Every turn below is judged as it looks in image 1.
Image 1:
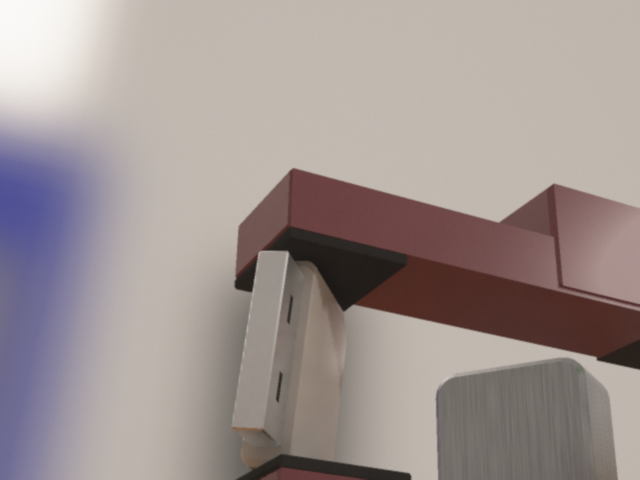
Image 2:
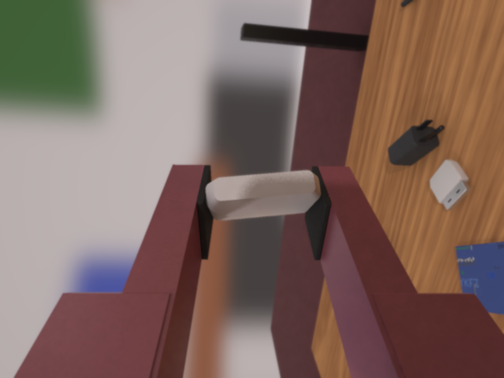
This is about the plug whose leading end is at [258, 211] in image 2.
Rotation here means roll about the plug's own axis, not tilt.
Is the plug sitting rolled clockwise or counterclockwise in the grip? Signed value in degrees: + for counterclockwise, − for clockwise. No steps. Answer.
-6
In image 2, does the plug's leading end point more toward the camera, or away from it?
away
